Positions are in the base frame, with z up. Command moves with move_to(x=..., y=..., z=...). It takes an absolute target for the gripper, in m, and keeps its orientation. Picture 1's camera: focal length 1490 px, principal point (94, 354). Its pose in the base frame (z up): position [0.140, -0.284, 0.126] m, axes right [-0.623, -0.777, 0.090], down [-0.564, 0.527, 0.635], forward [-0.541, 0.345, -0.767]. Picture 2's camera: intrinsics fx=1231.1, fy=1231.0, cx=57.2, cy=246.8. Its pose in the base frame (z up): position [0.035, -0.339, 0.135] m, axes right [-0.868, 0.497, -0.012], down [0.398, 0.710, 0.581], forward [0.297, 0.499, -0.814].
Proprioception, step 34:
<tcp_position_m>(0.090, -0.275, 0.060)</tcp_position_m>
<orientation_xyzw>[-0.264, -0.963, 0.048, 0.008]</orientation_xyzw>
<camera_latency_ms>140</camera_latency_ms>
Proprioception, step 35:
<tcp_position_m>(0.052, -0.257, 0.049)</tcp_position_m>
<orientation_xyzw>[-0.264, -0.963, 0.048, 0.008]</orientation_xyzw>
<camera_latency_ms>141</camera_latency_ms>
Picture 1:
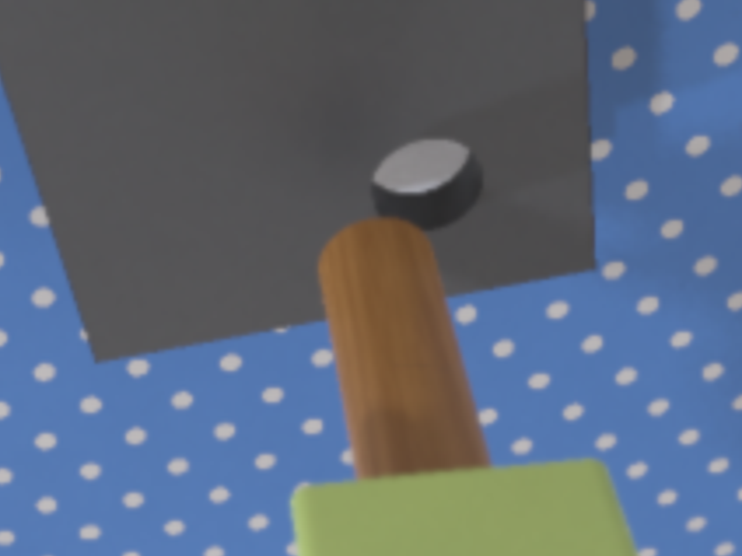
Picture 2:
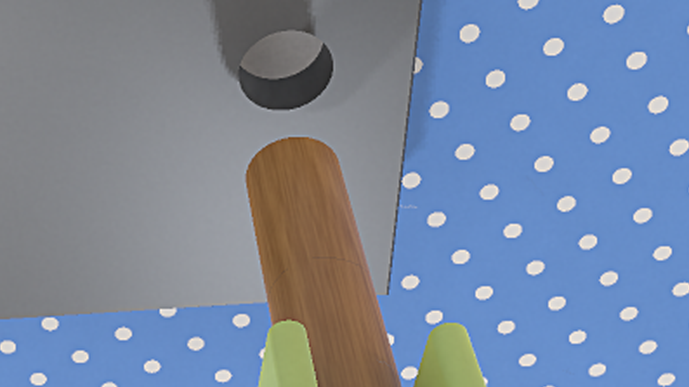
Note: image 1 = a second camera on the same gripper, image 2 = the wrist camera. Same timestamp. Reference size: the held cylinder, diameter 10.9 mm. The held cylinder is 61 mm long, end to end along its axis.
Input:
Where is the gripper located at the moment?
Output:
(0.052, -0.257, 0.049)
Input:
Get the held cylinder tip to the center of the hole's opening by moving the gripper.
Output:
move_to(x=0.048, y=-0.264, z=0.038)
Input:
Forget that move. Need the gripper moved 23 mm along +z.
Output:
move_to(x=0.052, y=-0.257, z=0.072)
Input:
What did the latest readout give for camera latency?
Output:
141 ms
